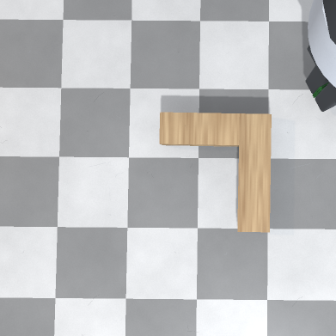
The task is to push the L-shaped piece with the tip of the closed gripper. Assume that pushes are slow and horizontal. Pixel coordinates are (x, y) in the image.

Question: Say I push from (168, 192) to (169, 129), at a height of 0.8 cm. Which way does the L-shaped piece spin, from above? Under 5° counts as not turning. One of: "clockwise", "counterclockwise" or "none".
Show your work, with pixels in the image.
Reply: In the image, it goes mostly up.
The center of mass is at (232, 155).
The push's line passes left of the center of mass.
Pushing up, left of the center of mass, turns it clockwise.
Answer: clockwise
